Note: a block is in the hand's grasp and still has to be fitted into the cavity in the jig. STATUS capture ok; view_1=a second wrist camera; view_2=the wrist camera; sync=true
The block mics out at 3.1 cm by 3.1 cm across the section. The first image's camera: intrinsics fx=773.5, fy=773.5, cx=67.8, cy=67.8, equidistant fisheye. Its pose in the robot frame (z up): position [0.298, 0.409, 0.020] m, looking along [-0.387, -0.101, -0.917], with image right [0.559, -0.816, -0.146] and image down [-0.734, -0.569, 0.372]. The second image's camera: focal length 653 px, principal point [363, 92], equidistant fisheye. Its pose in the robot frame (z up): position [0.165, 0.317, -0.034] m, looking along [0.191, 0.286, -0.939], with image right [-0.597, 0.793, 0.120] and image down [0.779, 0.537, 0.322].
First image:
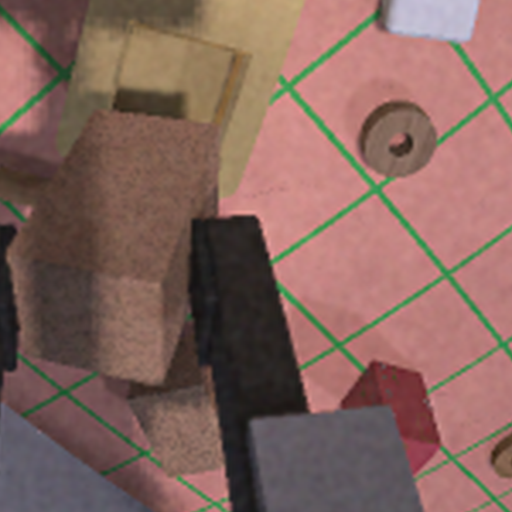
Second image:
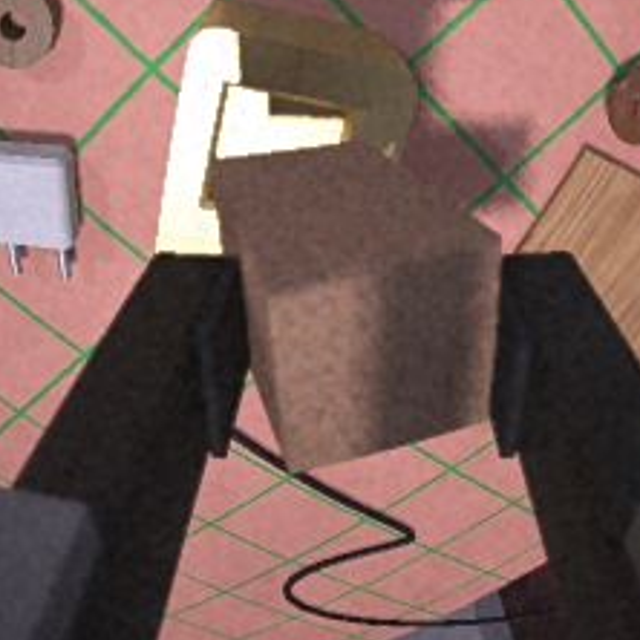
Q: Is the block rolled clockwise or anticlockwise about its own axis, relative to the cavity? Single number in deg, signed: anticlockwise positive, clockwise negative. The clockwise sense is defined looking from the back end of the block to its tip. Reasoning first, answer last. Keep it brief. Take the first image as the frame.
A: Across its tip, its midline runs from [102, 158] to [217, 175]
Matched to the cavity, that would run from [103, 146] to [214, 187]
So it's rolled about 15° anticlockwise
Final answer: 15
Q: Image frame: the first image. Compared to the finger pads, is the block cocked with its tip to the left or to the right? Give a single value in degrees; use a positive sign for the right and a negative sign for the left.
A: 20
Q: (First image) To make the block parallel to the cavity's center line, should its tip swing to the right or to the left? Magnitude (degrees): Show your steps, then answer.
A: Tip at [158, 167]
50 mm back along its center line: [92, 310]
If it were straight, that would be at [147, 291]
The difference has a component of 53.8 px to the left
At about 5.04 px/mm, that's 53.8 / 5.04 = 10.7 mm
Its back end leans asin(10.7 / 50) = 12° that way, so its tip points to the right
Final answer: 12 degrees left
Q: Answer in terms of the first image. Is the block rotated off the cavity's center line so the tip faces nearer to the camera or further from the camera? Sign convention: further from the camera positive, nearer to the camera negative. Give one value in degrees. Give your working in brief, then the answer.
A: Tip at [158, 167]
50 mm back along its center line: [92, 310]
If it were straight, that would be at [147, 291]
The difference has a component of 28.5 px further from the camera
At about 3.85 px/mm, that's 28.5 / 3.85 = 7.4 mm
Its back end leans asin(7.4 / 50) = 9° that way, so its tip points nearer to the camera
Final answer: -9
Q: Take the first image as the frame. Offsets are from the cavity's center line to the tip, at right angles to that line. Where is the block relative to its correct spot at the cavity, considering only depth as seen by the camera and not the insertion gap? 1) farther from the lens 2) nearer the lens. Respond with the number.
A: 1
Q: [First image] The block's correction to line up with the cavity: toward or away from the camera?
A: Toward
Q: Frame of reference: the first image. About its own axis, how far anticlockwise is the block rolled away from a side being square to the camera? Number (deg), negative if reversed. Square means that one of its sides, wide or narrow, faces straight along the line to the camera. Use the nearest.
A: 20
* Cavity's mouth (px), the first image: [174, 94]
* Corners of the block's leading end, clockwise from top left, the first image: [98, 109], [218, 124], [215, 221], [105, 203]
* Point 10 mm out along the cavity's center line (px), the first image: [173, 108]
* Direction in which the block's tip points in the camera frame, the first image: [0.35, -0.48, 0.80]
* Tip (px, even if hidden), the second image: [293, 221]
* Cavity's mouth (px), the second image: [279, 161]
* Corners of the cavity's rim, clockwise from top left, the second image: [228, 88], [356, 116], [325, 226], [205, 203]
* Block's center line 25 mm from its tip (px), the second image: [329, 273]
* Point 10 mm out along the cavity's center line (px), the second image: [279, 178]
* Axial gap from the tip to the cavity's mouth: 37.1 mm
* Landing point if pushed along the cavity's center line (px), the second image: [290, 147]
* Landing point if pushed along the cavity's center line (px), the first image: [163, 105]
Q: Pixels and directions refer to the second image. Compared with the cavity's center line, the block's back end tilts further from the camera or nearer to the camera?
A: Nearer
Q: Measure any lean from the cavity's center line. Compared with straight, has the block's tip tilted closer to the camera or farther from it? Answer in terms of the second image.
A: Farther from the camera.
